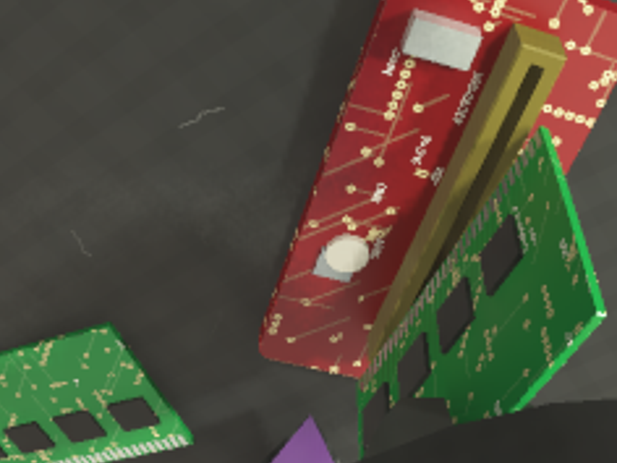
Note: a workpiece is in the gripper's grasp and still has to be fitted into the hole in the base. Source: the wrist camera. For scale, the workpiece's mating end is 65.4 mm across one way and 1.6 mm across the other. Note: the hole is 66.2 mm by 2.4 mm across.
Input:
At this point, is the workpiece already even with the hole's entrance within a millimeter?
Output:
yes
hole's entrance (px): (457, 229)
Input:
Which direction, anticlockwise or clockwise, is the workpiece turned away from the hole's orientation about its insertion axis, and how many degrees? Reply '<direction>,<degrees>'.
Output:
clockwise,7.4
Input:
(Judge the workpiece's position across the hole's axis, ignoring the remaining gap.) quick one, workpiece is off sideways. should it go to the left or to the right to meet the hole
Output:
to the right
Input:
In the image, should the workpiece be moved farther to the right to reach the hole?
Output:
Yes
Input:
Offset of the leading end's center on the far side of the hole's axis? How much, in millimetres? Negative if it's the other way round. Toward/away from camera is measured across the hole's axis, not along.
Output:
7.7
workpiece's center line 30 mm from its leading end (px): (461, 405)
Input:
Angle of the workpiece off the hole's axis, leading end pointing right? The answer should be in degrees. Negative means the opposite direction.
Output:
-1.0
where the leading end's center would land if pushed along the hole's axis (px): (442, 266)
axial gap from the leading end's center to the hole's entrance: 0.8 mm
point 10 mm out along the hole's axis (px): (463, 269)
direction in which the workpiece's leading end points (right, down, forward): [0.04, -0.74, 0.67]
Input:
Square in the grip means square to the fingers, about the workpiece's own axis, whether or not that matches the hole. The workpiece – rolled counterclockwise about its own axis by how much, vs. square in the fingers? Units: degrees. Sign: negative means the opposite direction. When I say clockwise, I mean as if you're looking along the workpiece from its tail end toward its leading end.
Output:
-23.3
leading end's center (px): (443, 269)
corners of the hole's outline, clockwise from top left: (529, 66), (544, 70), (397, 358), (385, 355)
